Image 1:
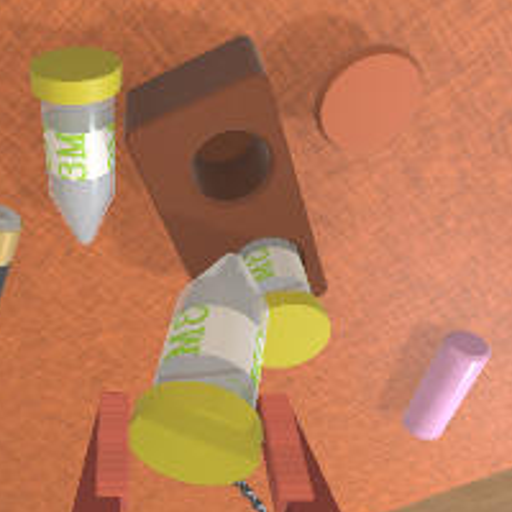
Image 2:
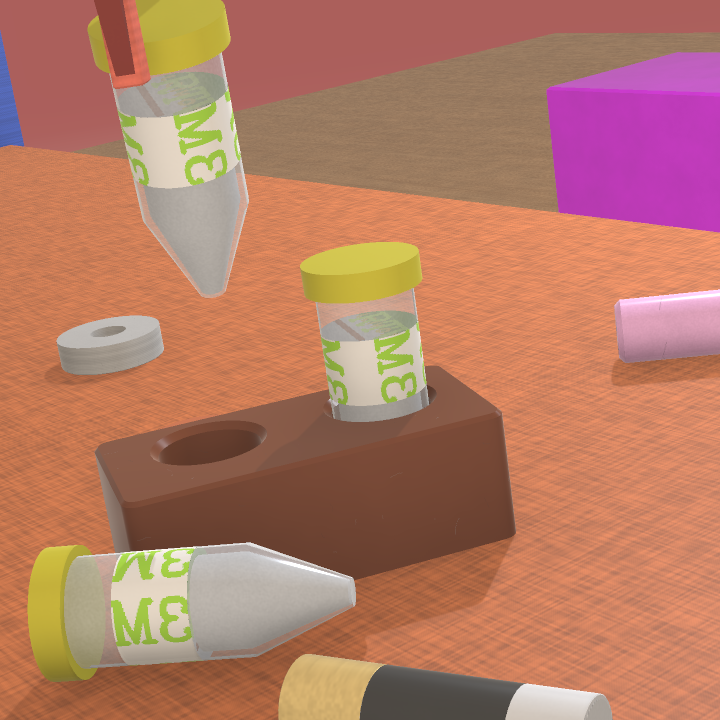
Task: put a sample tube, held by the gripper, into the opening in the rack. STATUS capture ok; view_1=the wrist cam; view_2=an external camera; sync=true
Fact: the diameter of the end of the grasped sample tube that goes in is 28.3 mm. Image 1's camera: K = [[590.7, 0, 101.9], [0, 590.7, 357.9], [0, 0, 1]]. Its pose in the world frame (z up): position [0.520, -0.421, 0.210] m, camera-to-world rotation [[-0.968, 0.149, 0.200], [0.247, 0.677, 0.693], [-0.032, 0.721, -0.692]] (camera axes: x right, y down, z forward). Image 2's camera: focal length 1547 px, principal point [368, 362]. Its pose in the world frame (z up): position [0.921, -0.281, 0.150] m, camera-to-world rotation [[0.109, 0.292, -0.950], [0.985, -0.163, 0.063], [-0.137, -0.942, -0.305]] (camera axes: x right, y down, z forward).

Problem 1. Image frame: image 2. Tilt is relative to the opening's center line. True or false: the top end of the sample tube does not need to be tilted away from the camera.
False

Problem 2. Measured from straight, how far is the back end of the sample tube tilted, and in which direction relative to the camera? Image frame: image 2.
14.3°, toward the camera

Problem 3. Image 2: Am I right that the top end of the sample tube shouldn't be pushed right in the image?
No

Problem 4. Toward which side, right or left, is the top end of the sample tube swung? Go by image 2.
left

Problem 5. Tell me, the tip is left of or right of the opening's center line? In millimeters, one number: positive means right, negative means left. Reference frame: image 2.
8

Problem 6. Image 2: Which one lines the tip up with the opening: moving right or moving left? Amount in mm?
8 mm left

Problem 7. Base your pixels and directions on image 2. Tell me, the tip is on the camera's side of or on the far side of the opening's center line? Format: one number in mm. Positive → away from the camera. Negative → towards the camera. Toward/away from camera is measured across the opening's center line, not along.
-6

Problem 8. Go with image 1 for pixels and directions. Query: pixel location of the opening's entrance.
[230, 169]

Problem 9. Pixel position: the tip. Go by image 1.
[232, 261]

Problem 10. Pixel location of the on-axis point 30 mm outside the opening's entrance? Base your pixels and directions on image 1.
[240, 213]

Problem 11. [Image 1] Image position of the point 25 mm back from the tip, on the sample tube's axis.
[221, 310]

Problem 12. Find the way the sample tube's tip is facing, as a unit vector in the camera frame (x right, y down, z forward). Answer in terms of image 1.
[0.28, -0.72, 0.64]

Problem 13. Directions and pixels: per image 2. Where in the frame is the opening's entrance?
[208, 442]

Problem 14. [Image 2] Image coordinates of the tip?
[212, 291]

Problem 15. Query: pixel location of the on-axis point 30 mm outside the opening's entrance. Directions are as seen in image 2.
[190, 341]

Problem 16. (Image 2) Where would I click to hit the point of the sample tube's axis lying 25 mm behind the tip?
[195, 209]

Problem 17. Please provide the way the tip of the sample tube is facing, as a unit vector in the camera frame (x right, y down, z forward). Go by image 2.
[0.12, 0.84, 0.53]

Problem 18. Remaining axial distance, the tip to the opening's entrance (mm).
45 mm

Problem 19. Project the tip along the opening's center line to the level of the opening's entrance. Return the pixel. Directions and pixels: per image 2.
[239, 443]

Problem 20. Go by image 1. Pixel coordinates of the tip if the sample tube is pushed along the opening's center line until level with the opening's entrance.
[219, 192]

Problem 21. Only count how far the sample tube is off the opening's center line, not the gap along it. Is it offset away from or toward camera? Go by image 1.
Away

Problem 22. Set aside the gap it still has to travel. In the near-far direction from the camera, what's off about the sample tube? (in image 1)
It's too far from the camera.
